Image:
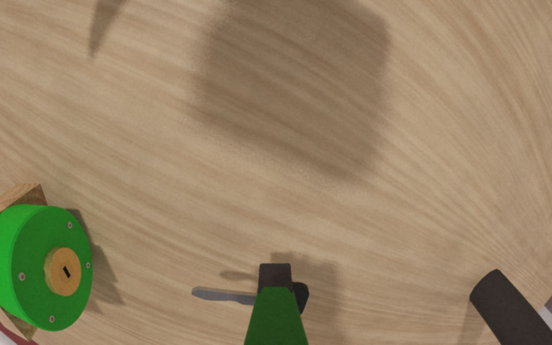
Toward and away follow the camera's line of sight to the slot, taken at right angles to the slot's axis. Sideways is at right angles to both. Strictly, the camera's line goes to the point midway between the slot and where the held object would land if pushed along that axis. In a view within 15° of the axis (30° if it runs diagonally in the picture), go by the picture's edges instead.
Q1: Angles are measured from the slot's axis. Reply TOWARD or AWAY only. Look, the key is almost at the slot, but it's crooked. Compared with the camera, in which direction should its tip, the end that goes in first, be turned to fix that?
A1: AWAY

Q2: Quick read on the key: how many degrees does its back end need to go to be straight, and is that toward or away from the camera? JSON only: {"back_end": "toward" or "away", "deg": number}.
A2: {"back_end": "toward", "deg": 7}

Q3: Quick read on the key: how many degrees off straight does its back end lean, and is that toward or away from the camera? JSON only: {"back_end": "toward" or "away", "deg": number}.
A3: {"back_end": "away", "deg": 7}

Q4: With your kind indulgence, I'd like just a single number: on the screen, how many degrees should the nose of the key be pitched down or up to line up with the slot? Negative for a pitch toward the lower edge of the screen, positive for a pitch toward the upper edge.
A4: -6°

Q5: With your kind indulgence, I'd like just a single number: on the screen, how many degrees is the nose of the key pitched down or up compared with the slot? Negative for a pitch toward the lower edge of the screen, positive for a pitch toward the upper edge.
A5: +6°

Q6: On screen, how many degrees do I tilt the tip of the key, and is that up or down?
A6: 6°, down

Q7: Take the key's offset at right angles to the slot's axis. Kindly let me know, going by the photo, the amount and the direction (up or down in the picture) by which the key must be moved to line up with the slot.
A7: Up, 1 mm

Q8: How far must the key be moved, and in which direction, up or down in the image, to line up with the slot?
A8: 1 mm up

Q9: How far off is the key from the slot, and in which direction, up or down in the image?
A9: 1 mm down
